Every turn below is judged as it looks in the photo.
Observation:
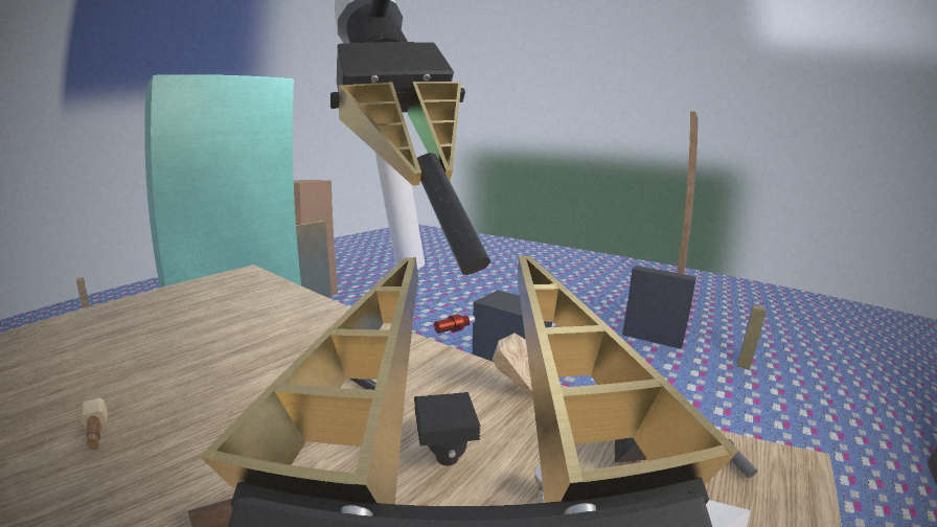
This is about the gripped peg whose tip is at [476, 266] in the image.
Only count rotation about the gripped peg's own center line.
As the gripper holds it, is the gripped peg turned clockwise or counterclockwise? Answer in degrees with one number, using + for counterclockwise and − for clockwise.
20

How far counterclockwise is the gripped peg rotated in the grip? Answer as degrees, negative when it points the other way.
20
